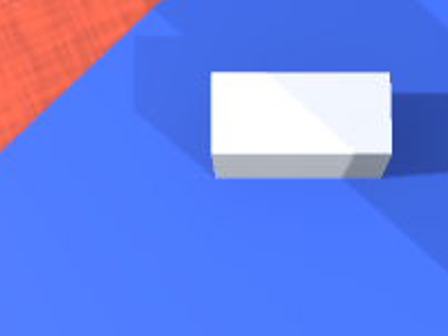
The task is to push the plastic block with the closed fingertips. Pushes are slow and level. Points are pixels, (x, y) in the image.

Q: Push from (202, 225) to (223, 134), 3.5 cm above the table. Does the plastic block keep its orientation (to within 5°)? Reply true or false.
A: false
